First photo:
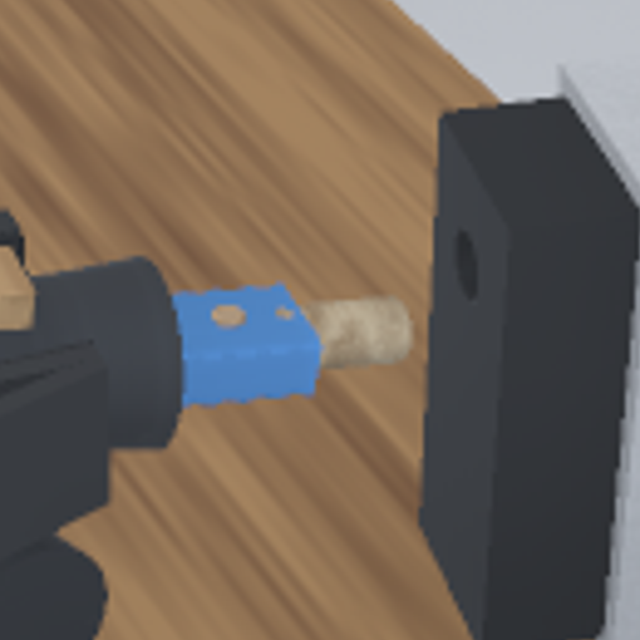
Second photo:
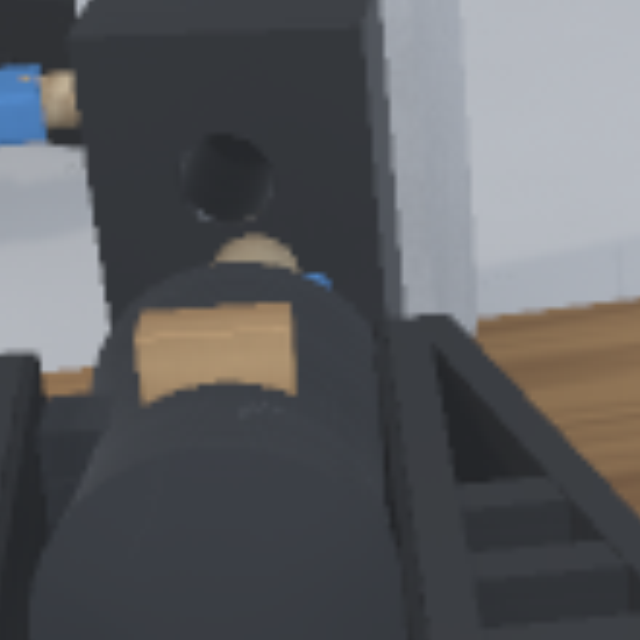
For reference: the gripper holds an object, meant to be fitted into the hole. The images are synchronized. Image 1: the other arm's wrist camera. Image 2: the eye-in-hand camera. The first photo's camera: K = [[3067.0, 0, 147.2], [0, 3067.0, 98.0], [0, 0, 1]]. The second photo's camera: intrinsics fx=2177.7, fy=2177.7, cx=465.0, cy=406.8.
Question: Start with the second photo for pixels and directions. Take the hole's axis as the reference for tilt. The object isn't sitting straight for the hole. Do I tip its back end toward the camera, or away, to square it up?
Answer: Away

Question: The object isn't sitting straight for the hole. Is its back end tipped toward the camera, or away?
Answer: Toward

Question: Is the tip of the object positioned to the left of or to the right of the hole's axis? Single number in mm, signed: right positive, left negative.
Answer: 3.7

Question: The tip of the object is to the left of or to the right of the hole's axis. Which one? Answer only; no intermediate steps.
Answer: Right

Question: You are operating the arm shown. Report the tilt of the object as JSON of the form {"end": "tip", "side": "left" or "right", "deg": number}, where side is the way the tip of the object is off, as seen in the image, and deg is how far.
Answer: {"end": "tip", "side": "left", "deg": 3}

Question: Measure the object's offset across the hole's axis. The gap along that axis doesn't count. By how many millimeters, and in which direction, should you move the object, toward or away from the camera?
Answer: 2.6 mm toward the camera

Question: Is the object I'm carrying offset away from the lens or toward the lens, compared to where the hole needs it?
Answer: It's offset away from the lens.
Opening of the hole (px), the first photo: (466, 265)
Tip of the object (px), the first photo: (397, 329)
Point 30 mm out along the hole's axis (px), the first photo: (124, 313)
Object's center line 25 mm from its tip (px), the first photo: (123, 355)
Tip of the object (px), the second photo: (255, 277)
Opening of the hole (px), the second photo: (226, 179)
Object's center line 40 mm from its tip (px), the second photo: (230, 539)
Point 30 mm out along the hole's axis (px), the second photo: (143, 406)
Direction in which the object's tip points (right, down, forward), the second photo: [-0.06, -0.36, 0.93]
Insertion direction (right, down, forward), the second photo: [0.05, -0.49, 0.87]
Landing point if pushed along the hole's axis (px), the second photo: (269, 232)
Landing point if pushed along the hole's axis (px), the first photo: (473, 318)

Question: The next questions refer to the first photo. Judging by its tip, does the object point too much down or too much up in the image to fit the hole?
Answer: down

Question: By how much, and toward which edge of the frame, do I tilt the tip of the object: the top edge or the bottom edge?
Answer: 2° toward the top edge
